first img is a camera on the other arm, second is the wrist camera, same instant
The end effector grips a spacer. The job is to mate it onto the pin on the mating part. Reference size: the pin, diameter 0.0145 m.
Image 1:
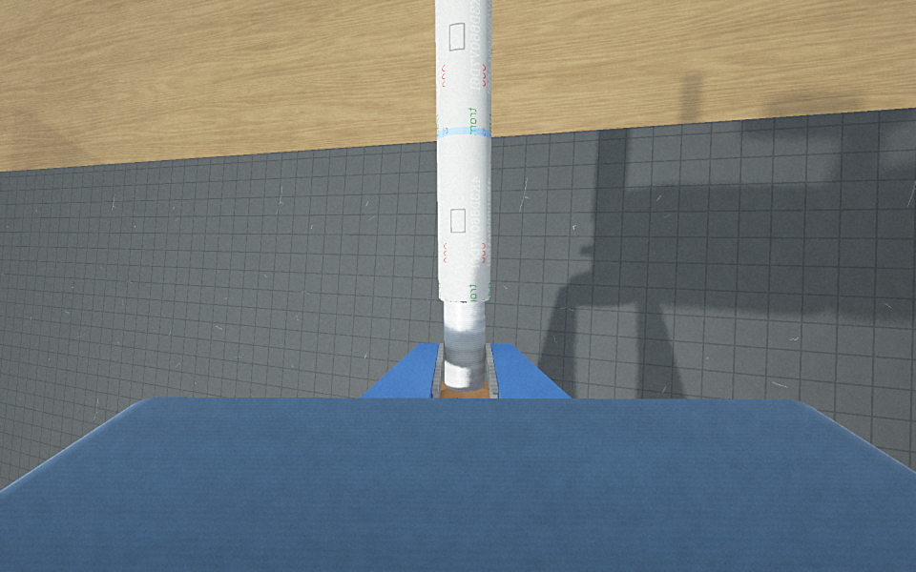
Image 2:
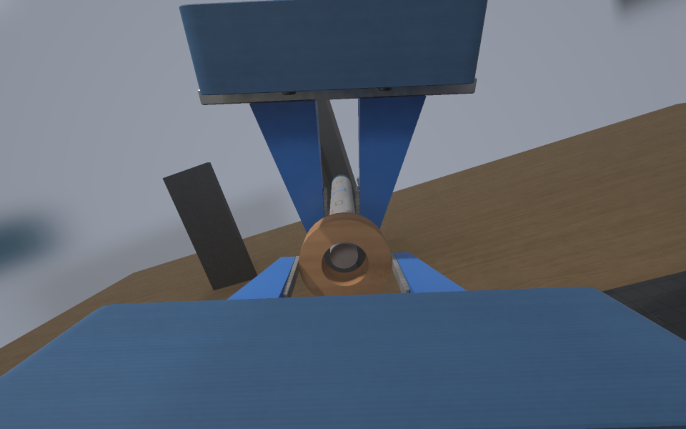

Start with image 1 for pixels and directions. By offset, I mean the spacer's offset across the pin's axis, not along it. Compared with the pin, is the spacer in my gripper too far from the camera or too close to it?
It's too close to the camera.
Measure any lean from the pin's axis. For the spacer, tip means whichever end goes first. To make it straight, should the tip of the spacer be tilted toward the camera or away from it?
The tip should be tilted 7° toward the camera.
